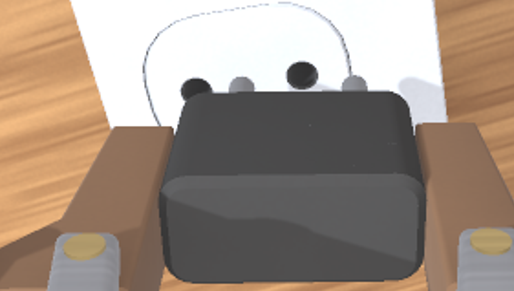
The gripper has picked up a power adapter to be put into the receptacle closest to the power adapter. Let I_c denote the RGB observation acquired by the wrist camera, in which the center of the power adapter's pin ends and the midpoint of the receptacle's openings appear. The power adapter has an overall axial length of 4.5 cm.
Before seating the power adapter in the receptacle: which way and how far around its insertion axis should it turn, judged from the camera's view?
counterclockwise 9°
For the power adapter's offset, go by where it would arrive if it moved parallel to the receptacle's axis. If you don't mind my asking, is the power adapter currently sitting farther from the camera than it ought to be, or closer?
closer
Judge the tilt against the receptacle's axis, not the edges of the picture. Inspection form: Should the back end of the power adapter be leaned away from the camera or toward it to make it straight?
The back end should be leaned 4° away from the camera.
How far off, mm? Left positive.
-8.5 mm
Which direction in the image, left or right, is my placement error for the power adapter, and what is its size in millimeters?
Right, 8.5 mm
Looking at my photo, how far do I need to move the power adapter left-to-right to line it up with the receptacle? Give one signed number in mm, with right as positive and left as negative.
-8.5 mm
